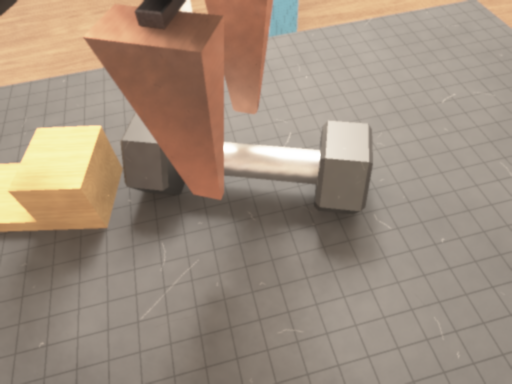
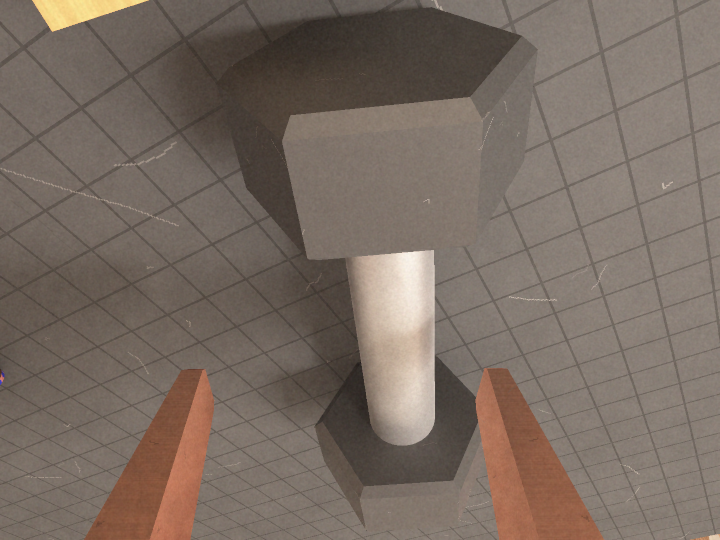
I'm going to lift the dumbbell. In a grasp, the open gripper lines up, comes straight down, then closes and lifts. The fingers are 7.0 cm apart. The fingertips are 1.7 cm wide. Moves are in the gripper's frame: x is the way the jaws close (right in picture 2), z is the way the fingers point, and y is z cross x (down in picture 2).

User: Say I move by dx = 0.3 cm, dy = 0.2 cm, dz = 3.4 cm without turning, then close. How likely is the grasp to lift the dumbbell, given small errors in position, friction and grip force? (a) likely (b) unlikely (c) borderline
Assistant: a
